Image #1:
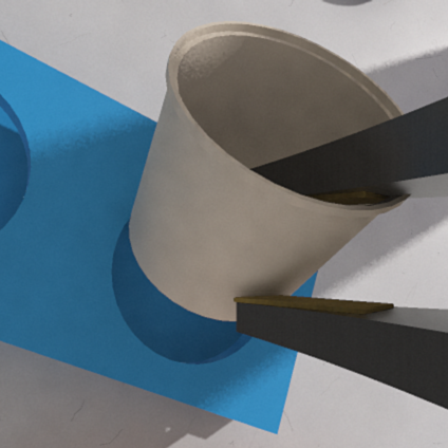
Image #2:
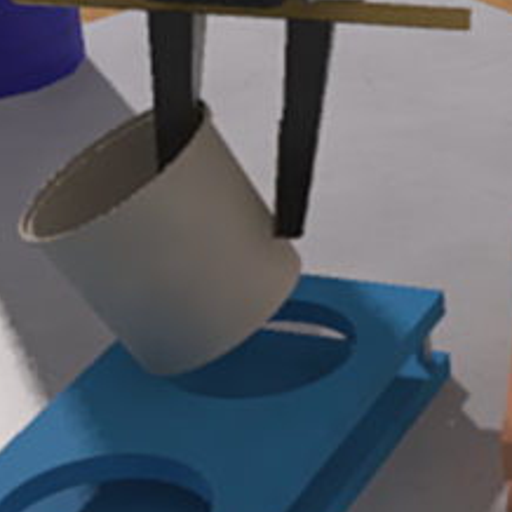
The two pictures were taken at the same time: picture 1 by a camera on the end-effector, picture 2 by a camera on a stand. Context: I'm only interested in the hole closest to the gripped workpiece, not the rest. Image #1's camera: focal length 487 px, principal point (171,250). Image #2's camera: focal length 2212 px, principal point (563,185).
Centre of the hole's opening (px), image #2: (256,347)
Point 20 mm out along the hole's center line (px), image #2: (247,282)
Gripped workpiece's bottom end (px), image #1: (215,242)
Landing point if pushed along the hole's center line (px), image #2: (226,347)
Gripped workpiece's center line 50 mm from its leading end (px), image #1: (299,105)
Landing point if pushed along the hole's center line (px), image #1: (198,248)
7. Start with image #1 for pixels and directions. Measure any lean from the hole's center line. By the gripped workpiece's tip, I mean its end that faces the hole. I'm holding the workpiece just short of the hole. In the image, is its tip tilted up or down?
Down
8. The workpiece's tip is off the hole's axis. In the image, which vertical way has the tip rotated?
Down
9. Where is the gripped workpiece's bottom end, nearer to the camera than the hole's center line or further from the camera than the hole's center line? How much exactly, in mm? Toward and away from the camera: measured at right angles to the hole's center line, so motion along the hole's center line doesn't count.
Further, 3.0 mm
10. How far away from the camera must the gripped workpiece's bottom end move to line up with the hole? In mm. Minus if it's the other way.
-3.0
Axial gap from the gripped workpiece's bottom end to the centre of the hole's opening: 11.7 mm
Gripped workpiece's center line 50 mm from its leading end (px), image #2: (114,169)
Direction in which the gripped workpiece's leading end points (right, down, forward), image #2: [0.50, 0.76, 0.41]
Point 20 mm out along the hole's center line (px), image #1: (227,266)
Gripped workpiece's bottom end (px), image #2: (221,310)
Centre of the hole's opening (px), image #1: (197,274)
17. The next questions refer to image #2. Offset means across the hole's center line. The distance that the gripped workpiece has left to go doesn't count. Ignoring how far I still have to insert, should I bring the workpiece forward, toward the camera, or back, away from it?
I should bring it forward.
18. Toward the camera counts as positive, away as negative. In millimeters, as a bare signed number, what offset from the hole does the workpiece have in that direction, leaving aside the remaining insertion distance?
-2.1
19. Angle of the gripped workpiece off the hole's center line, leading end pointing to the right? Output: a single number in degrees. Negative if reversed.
26.4
